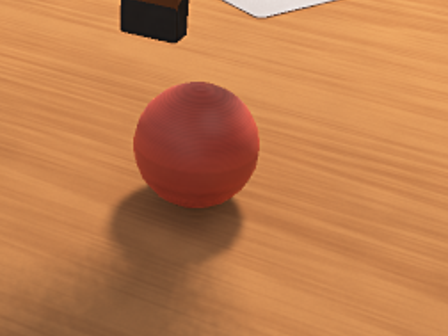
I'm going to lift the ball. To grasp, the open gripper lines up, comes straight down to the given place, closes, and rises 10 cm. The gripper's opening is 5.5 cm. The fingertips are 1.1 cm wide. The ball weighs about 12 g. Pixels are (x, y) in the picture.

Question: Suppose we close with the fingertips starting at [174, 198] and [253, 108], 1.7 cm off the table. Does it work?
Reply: Yes.
